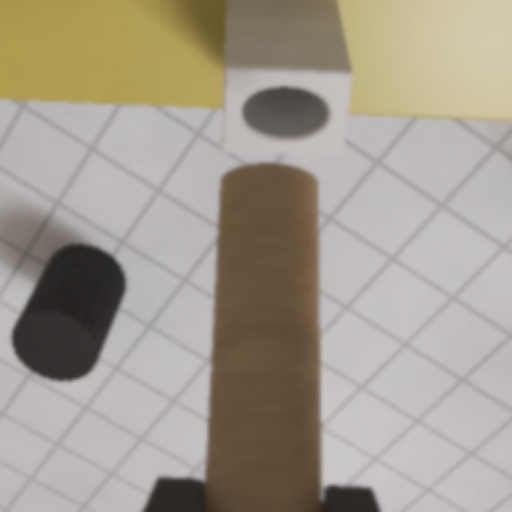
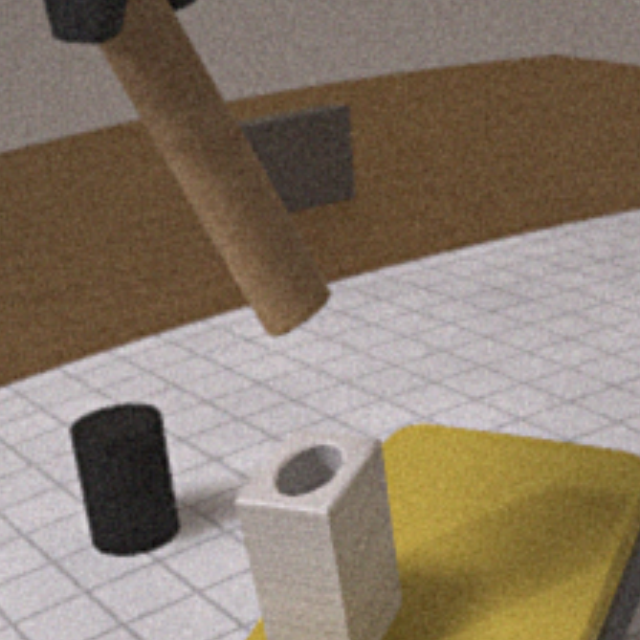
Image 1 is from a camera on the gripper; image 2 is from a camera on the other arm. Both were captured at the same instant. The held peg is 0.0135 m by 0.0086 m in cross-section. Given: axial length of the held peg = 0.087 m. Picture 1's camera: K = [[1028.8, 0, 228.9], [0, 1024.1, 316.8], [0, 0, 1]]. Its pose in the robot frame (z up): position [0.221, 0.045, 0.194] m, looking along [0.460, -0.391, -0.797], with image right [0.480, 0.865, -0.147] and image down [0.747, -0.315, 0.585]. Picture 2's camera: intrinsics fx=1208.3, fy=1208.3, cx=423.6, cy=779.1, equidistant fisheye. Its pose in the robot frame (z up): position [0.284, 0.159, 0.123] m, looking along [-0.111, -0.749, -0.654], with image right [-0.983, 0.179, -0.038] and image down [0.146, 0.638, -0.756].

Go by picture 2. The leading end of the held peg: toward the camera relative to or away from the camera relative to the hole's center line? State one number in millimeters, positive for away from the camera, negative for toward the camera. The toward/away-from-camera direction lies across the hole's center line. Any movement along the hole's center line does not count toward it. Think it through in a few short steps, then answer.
Picture 2: tip at (301, 315), hole at (309, 467)
Picture 1: tip at (269, 180), hole at (285, 113)
Let g be the gap along the axis, d the offset away from picture 2's camera, and s the offset to the right in picture 2
s ≈ 2.4 mm
In picture 2 it looks 20.9 mm out along the axis: 0.84 g + 0.54 d = 20.9
In picture 1 it looks -2.8 mm across the axis (right is positive): -0.93 d - 0.37 s = -2.8
Solving: g = 23.6 mm, d = 2.1 mm
Answer: 2.1

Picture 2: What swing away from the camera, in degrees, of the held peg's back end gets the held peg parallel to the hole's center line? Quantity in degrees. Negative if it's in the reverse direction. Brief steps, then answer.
If it were straight, the held peg would be seen about 65° from end-on
It's seen about 77° from end-on
Its back end leans 77 - 65 = 12° away from the camera, so its tip points toward the camera
Answer: -12

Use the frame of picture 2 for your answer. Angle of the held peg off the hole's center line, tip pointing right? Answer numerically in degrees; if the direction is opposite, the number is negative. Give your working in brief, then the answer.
Tip at (301, 315)
30 mm back along its center line: (193, 125)
If it were straight, that would be at (267, 107)
The difference has a component of 77.9 px left
At about 7.99 px/mm, that's 77.9 / 7.99 = 9.7 mm
Its back end leans asin(9.7 / 30) = 19° that way, so its tip points right
Answer: 19

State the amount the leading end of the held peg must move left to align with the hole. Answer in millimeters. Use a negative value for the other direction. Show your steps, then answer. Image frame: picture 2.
Tip at (301, 315), hole at (309, 467)
Gap along the axis ≈ 23.4 mm
Pushed straight in, it lands at (324, 457)
Its miss has a component of 16.8 px right
Scale that way ≈ 6.9 px/mm
Offset = 16.8 / 6.9 = 2.4 mm
Answer: 2.4

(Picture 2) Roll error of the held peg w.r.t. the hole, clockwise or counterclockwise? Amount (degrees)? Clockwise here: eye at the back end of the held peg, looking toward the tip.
2° counterclockwise

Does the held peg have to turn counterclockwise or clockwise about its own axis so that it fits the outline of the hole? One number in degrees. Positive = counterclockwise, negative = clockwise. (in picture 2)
-2
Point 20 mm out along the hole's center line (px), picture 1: (289, 175)
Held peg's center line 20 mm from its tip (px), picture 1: (266, 303)
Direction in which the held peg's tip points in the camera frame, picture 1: [0.04, -0.86, 0.52]
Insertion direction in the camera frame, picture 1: [0.01, -0.60, 0.80]
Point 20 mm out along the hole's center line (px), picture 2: (288, 346)
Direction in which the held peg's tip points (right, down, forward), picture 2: [0.43, 0.70, 0.57]
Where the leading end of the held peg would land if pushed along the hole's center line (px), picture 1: (266, 106)

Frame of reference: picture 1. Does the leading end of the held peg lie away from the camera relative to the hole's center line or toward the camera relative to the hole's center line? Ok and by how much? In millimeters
1.4 mm toward

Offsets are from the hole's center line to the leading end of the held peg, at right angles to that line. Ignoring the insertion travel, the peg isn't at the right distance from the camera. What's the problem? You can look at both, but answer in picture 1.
It's too close to the camera.
